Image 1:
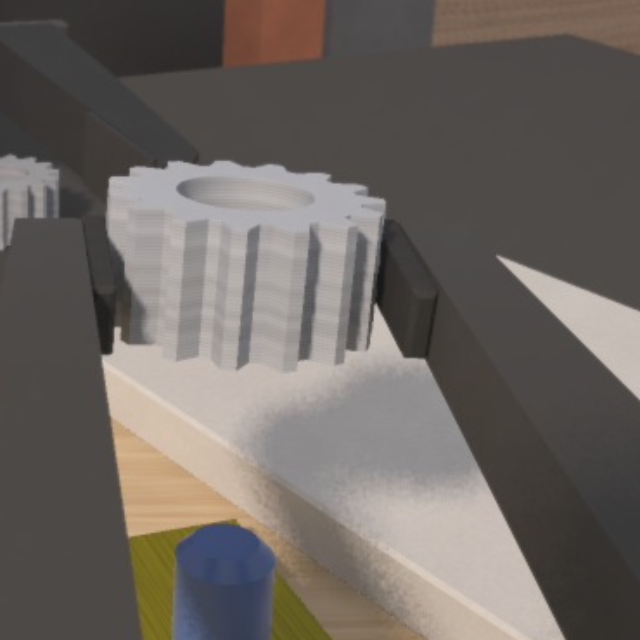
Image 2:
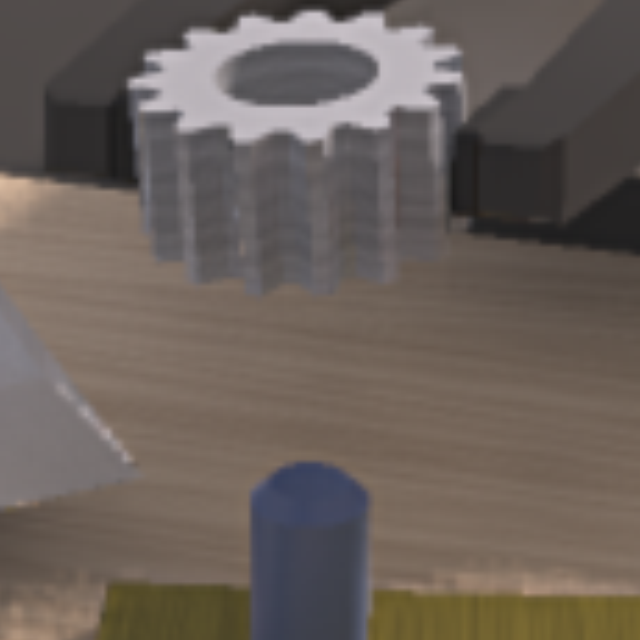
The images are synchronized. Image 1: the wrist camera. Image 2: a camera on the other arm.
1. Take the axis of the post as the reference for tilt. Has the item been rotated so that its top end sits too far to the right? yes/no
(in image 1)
yes
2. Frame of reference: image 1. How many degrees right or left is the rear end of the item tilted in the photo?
2° right.
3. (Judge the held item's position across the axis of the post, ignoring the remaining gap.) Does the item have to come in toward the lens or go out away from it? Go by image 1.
in
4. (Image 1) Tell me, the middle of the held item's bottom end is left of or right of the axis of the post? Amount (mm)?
0 mm
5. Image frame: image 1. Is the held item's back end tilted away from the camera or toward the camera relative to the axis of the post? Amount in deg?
Away, 5°
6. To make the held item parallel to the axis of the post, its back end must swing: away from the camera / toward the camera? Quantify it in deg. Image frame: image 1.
Toward, 5°
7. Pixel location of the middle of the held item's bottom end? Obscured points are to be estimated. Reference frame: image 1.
(234, 321)
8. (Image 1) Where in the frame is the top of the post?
(225, 541)
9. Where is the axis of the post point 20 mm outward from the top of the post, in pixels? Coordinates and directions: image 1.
(235, 344)
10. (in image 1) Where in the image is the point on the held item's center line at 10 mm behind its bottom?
(243, 212)
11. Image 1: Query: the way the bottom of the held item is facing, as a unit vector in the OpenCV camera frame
[-0.04, 0.97, 0.25]
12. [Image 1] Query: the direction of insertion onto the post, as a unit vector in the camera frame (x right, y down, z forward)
[0.00, 0.95, 0.32]
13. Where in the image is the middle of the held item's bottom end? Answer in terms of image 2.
(306, 221)
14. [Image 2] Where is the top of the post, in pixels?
(309, 480)
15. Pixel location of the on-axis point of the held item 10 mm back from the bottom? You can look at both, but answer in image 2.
(297, 95)
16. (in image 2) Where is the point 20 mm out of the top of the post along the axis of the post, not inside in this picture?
(311, 238)
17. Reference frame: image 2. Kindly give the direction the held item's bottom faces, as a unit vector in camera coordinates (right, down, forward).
[0.04, 0.90, 0.43]
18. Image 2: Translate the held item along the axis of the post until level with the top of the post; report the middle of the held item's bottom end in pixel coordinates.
(305, 486)
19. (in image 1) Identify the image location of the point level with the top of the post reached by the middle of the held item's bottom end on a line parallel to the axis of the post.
(224, 535)
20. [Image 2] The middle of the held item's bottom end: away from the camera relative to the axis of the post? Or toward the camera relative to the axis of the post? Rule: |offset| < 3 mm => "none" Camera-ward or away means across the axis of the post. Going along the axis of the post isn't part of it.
none
